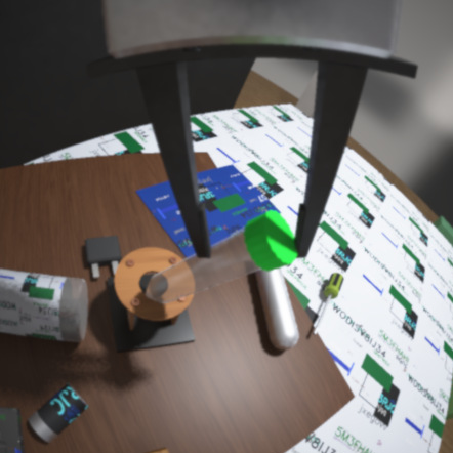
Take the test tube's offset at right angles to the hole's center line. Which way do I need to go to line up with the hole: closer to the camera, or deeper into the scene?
Deeper into the scene.

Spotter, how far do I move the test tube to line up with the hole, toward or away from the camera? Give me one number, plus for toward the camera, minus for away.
-11.4 mm

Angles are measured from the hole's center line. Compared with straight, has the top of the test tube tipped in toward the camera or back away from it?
It has tipped 7 degrees in toward the camera.

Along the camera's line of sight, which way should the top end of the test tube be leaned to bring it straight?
Away from the camera

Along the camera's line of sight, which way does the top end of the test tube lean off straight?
Toward the camera

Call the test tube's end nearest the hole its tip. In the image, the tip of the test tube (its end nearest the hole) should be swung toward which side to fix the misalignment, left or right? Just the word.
right

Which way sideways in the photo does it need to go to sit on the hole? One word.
right

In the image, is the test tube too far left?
Yes

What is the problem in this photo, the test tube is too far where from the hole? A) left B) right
A
